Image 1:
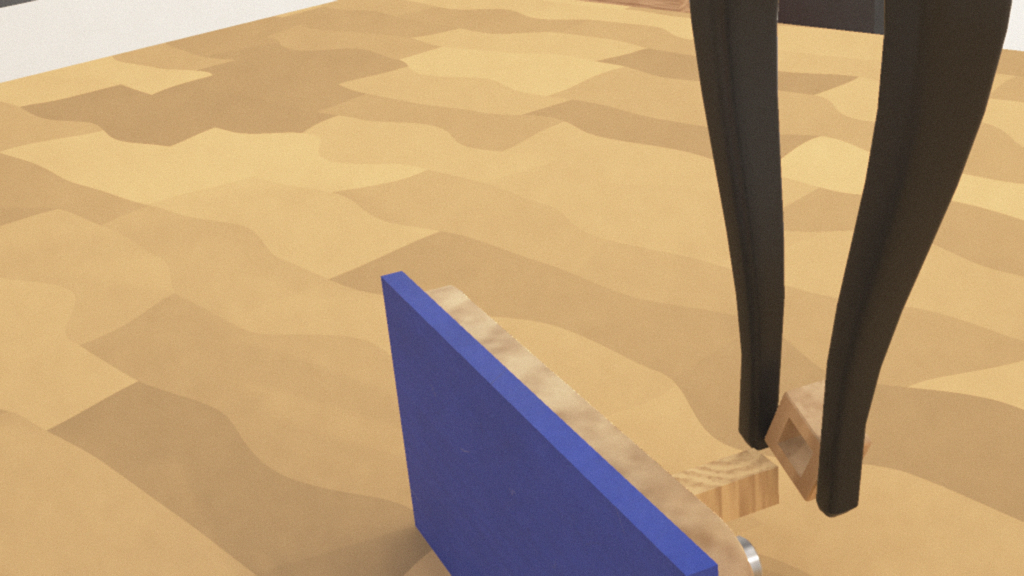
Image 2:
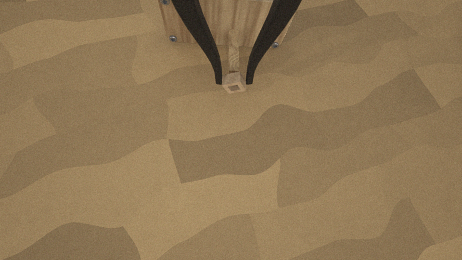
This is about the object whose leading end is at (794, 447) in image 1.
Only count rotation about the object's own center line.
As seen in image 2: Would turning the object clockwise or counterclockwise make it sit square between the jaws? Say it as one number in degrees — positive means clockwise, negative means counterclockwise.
22
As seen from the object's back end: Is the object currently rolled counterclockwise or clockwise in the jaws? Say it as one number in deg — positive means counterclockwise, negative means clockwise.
22
